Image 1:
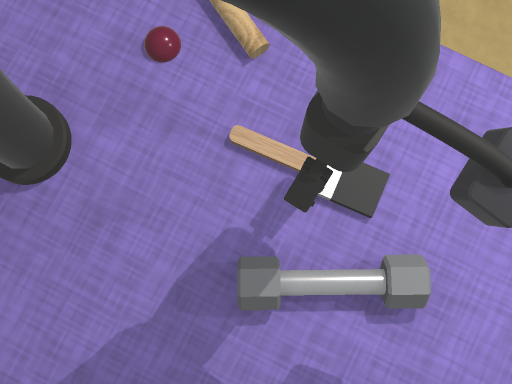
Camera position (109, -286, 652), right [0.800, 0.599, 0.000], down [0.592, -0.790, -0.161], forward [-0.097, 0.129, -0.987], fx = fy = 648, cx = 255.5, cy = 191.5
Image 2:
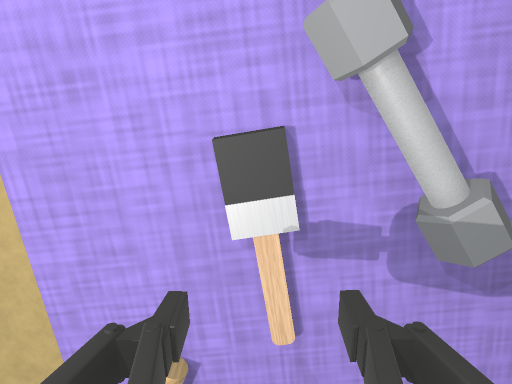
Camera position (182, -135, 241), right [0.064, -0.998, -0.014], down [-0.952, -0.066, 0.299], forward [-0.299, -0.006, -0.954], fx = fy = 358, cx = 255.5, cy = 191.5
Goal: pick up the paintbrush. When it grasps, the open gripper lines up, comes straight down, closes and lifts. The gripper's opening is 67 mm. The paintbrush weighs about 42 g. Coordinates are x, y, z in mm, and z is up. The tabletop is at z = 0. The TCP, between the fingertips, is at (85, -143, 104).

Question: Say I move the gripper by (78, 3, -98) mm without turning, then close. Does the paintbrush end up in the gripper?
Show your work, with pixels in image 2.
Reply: Open fingertips: (214, 110) and (318, 109)
Their height above the table: 6 mm
Way in: clear.
Between the pads: nothing. They close 2 mm to the side of it.
Answer: No
